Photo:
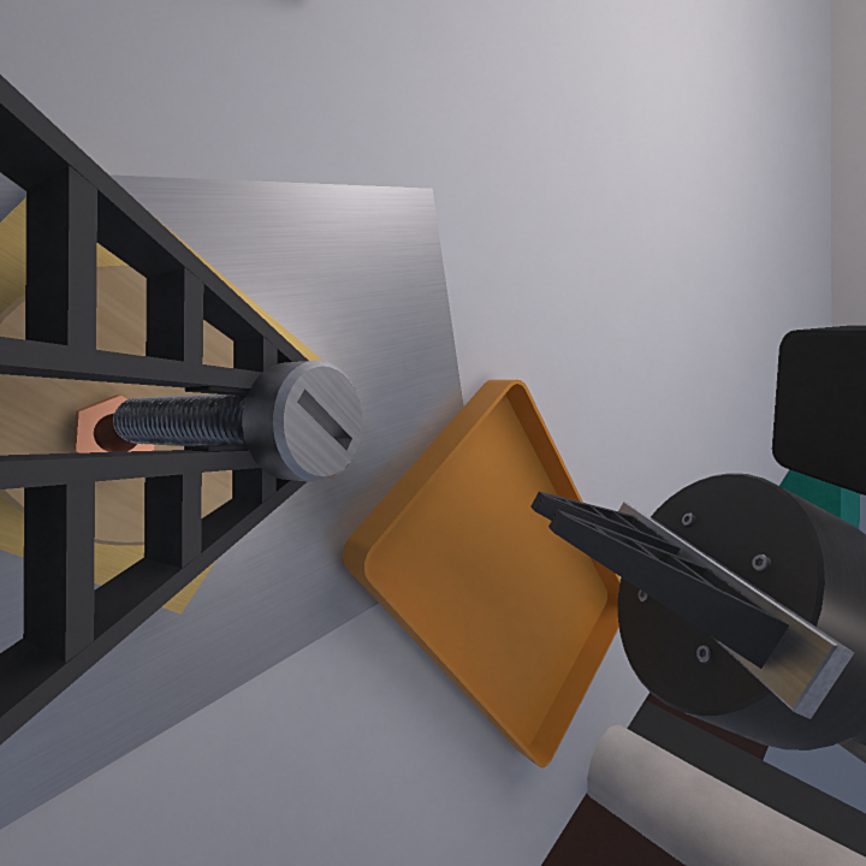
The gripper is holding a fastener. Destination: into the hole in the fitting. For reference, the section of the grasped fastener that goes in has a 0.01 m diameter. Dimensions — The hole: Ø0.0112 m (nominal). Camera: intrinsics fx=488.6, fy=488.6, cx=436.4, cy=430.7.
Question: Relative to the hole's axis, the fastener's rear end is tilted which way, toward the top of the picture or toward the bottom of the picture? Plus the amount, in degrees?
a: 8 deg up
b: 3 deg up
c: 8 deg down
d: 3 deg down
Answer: b
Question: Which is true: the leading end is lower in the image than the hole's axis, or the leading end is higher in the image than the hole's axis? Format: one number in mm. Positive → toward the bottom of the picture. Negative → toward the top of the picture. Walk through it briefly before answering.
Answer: Leading end at (136, 420), hole at (118, 433)
Gap along the axis ≈ 38.0 mm
Pushed straight in, it lands at (110, 410)
Its miss has a component of 22.9 px toward the top of the picture
Scale that way ≈ 3.65 px/mm
Offset = 22.9 / 3.65 = 6.3 mm
Answer: -6.3
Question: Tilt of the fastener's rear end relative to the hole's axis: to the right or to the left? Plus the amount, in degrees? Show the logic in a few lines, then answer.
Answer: Leading end at (136, 420)
50 mm back along its center line: (303, 421)
If it were straight, that would be at (206, 446)
The difference has a component of 103.9 px to the right
At about 6.72 px/mm, that's 103.9 / 6.72 = 15.5 mm
Its rear end leans asin(15.5 / 50) = 18° that way, so its leading end points to the left
Answer: Right, 18 deg
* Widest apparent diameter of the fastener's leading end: 47 px
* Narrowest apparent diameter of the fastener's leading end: 45 px
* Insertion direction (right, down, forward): [-0.65, -0.09, 0.75]
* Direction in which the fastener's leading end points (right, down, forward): [-0.85, -0.01, 0.52]
